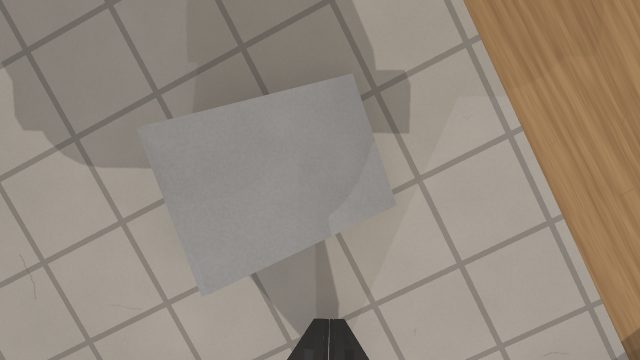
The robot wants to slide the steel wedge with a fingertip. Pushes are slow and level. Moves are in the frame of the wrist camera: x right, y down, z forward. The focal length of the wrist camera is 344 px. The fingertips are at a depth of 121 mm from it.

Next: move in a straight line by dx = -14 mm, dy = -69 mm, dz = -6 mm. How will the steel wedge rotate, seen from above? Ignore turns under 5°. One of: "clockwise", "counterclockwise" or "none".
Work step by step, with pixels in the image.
The push goes from [328, 341] to [288, 145].
In the image, it goes mostly up.
The center of mass is at [263, 179]. Projected to the push's height, it's at [267, 177].
The push's line passes right of the center of mass.
Pushing up, right of the center of mass, turns it counterclockwise.
Answer: counterclockwise
